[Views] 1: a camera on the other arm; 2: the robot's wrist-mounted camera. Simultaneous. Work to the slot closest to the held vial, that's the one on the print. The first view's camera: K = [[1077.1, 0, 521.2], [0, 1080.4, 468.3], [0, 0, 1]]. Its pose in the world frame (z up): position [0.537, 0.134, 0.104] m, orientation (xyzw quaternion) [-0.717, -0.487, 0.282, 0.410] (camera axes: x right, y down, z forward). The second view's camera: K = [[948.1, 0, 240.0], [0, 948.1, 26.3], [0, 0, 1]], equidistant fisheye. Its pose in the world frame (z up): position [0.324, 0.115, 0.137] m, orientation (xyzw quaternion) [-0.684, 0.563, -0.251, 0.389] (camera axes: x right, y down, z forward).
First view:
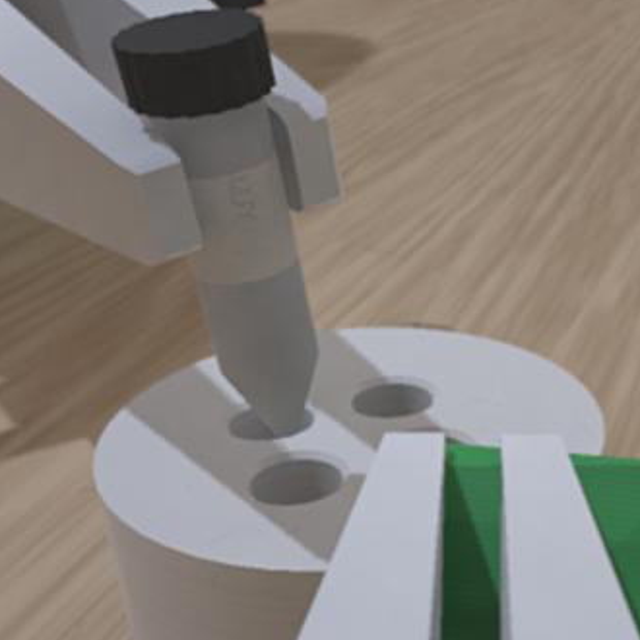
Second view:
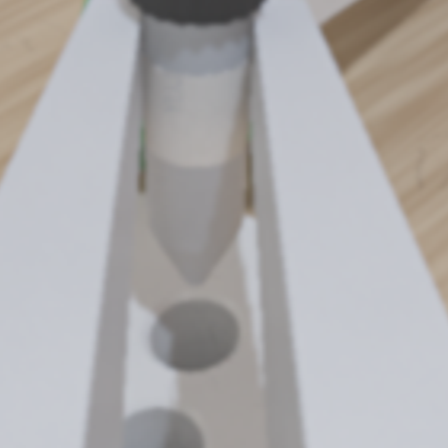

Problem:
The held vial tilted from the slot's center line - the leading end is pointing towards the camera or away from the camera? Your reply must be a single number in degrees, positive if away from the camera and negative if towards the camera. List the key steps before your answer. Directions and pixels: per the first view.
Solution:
If it were straight, the held vial would be seen about 62° from end-on
It's seen about 56° from end-on
Its upper end leans 62 - 56 = 6° towards the camera, so its leading end points away from the camera
So: 6
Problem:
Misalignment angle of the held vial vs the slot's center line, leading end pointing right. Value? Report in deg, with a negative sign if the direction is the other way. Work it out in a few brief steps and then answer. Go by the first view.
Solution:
Leading end at (287, 430)
50 mm back along its center line: (194, 57)
If it were straight, that would be at (237, 41)
The difference has a component of 43.8 px left
At about 9.27 px/mm, that's 43.8 / 9.27 = 4.7 mm
Its upper end leans asin(4.7 / 50) = 5° that way, so its leading end points right
So: 5
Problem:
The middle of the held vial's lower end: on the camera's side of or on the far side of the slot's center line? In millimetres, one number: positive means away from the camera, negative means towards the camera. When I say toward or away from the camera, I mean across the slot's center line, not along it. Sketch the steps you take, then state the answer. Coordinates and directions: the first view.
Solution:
The first view: leading end at (287, 430), slot at (295, 476)
The second view: leading end at (195, 278), slot at (193, 330)
Let g be the gap along the axis, d the offset away from the first view's camera, and s the offset to the right in the first view
s ≈ -0.3 mm
In the first view it looks 6.3 mm out along the axis: 0.87 g + 0.5 d = 6.3
In the second view it looks 7.2 mm out along the axis: 0.61 g - 0.66 d + 0.43 s = 7.2
Solving: g = 8.9 mm, d = -2.9 mm
So: -2.9
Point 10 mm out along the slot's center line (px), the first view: (287, 414)
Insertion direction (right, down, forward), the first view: [0.00, 0.86, 0.50]
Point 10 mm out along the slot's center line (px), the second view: (184, 288)
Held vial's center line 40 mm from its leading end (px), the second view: (197, 37)
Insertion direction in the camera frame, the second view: [0.09, 0.82, 0.57]
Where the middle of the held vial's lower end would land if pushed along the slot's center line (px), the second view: (202, 316)
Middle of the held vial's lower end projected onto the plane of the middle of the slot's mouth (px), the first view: (294, 487)
